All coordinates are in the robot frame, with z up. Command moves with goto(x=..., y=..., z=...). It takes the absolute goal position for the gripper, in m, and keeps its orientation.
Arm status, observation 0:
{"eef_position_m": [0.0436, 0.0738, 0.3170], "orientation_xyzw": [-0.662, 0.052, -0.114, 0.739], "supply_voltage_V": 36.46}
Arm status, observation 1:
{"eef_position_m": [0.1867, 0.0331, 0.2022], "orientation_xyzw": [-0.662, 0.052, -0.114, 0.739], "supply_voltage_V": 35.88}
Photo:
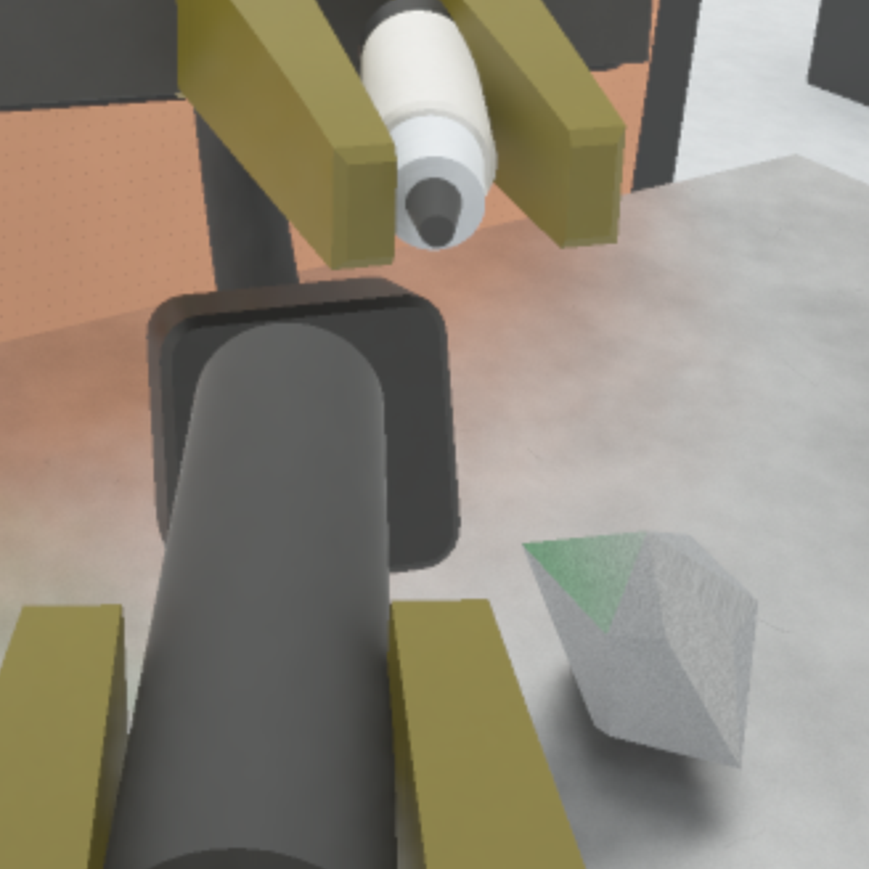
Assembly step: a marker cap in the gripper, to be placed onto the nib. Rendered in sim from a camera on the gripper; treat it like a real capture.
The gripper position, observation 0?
[0.0436, 0.0738, 0.3170]
